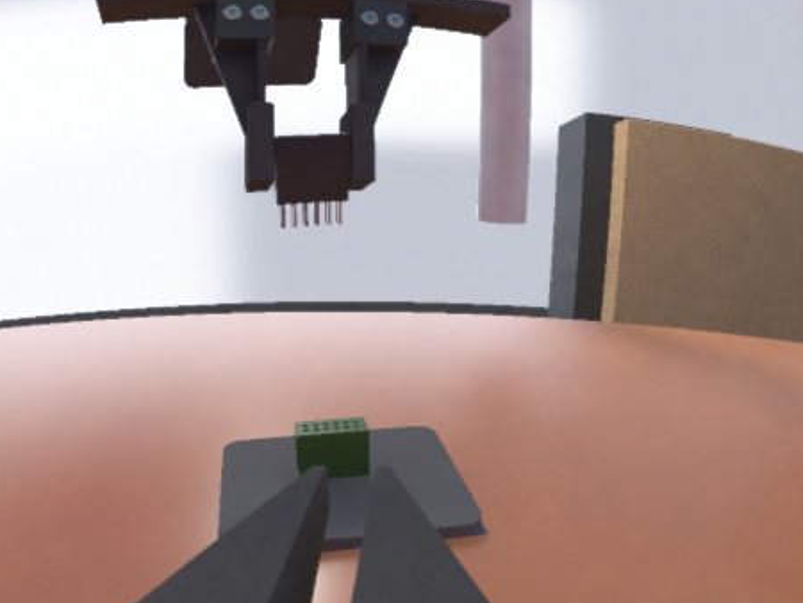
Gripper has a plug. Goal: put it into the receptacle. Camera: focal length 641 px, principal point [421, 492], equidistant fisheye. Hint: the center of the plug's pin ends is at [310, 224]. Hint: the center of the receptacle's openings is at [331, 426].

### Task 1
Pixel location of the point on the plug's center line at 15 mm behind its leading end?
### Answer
[310, 177]

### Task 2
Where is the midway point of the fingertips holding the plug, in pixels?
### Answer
[309, 185]

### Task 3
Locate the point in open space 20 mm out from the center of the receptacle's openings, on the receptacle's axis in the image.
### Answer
[329, 372]

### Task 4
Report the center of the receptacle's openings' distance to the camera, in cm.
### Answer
22.2 cm

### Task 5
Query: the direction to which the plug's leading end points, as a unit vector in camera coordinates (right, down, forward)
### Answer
[-0.04, 0.82, 0.57]

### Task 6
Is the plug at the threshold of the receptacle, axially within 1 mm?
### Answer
No

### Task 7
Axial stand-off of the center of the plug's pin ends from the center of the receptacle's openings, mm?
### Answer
69 mm

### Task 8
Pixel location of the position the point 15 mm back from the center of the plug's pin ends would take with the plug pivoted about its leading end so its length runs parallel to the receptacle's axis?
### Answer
[310, 177]

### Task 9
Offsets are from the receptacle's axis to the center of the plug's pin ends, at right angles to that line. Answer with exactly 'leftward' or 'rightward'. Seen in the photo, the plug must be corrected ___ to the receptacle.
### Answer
rightward

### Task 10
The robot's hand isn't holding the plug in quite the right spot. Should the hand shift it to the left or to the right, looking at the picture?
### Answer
It should shift it to the right.

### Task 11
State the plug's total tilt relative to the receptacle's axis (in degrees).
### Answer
2.9 degrees
